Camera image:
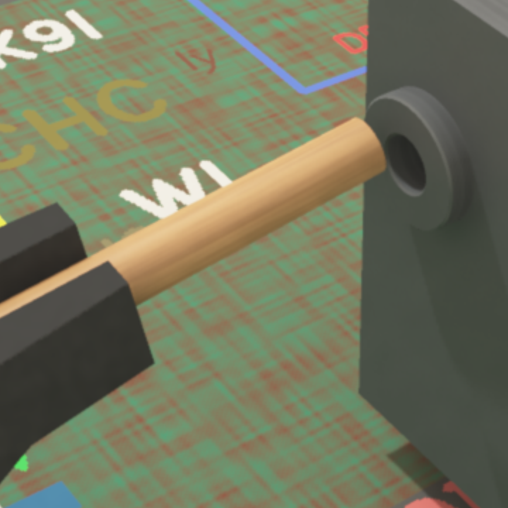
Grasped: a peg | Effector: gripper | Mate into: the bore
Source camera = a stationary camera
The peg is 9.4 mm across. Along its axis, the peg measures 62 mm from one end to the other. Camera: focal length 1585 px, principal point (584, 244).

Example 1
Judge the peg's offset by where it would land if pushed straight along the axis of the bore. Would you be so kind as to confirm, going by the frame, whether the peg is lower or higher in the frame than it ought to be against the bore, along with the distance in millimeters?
Higher, 5.1 mm

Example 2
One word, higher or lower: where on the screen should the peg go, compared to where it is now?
lower

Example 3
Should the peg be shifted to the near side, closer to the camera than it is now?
Yes

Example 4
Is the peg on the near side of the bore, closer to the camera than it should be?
No

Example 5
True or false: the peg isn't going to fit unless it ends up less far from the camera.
True

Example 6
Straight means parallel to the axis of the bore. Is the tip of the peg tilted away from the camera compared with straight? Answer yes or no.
no

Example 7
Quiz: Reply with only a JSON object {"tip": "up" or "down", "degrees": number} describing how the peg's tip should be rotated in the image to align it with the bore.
{"tip": "down", "degrees": 5}

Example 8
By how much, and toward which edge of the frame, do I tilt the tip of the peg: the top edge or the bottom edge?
5° toward the bottom edge
